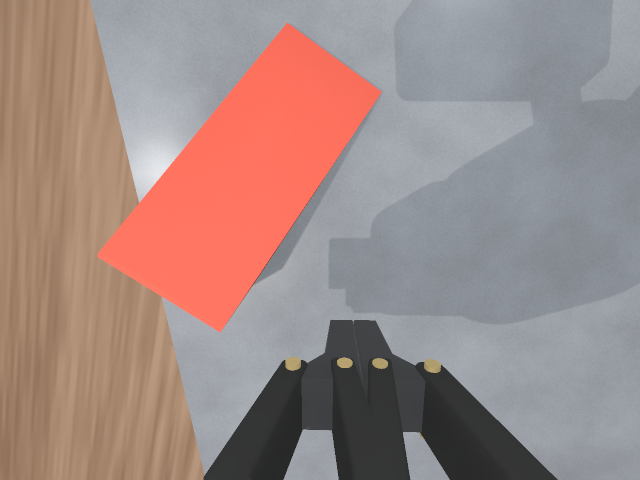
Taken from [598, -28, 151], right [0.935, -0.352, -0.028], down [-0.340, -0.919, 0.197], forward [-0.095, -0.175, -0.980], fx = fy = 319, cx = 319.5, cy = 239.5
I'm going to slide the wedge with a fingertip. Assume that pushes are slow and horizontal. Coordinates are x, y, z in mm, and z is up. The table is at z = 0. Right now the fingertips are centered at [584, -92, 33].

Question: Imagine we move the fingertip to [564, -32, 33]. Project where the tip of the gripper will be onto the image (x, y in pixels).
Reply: [249, 216]

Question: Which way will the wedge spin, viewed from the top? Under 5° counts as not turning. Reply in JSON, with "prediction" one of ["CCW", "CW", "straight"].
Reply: {"prediction": "straight"}
